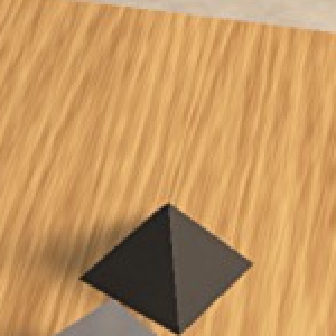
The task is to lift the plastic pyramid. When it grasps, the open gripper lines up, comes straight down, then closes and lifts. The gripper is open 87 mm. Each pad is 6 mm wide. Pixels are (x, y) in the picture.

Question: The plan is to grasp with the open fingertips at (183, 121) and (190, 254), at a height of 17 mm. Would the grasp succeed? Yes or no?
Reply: No
